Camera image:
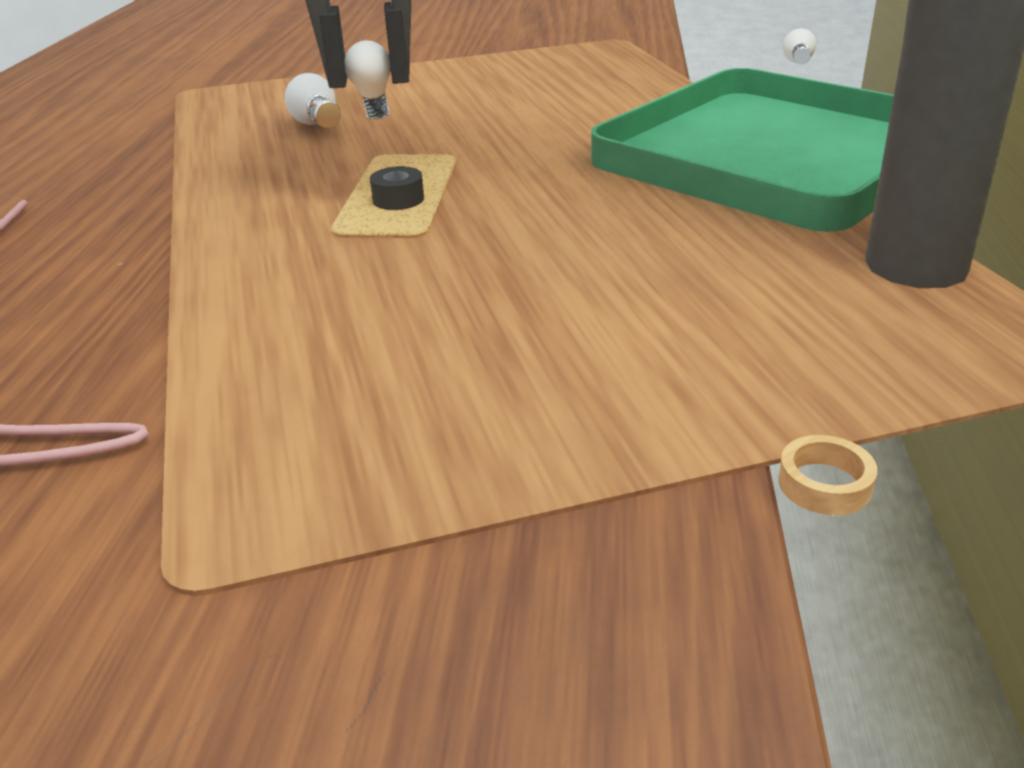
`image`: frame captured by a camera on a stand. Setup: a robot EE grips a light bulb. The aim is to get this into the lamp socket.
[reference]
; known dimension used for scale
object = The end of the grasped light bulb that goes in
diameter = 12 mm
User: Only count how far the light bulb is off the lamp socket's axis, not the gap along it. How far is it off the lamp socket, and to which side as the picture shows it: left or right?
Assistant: 5 mm to the left
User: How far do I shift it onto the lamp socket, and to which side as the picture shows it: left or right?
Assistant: 5 mm to the right
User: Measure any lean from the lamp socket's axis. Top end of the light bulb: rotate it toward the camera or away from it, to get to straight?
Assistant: Away
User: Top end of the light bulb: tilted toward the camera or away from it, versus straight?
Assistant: Toward
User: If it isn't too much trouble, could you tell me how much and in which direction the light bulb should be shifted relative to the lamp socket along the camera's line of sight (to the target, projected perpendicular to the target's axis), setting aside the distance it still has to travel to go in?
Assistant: 19 mm toward the camera
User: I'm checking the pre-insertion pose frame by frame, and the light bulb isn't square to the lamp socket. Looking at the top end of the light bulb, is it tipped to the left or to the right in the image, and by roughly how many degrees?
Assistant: To the left, about 5°
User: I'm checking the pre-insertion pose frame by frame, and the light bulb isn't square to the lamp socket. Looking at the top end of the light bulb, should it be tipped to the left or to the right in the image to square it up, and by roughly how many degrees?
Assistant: To the right, about 5°
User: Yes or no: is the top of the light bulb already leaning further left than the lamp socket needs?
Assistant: yes
